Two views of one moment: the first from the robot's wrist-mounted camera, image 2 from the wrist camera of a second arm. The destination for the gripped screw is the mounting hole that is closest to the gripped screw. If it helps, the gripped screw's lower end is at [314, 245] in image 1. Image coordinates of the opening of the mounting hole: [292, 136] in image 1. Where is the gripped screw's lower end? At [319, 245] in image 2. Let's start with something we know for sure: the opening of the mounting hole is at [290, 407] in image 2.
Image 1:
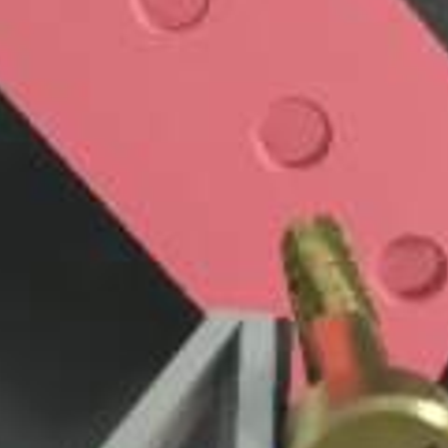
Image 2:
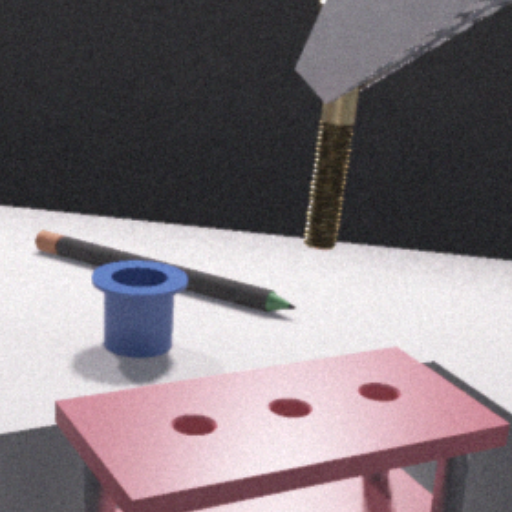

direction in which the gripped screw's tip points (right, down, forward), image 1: [0.03, -0.33, 0.94]
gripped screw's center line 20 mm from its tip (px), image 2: [338, 111]
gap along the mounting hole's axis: 27.0 mm
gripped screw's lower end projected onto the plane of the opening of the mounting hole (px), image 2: [305, 407]
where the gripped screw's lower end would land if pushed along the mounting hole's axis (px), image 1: [300, 161]
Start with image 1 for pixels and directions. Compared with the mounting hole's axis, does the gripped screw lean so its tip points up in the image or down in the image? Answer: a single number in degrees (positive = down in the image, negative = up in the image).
-2
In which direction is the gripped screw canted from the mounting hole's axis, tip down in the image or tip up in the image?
up
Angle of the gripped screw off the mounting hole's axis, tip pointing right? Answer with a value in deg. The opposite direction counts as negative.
-3
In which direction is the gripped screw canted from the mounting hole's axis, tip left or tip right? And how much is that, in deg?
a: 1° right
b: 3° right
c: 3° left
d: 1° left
c
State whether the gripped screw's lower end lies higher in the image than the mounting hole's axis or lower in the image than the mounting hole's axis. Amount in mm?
lower, 2.3 mm
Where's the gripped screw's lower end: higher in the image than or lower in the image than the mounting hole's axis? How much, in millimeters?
lower, 2.3 mm
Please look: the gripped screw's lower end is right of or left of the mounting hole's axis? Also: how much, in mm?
right, 0.8 mm
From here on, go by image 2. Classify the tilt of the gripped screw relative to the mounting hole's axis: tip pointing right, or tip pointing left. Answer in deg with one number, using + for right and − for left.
-3
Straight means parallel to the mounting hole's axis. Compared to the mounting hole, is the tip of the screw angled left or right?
Left.
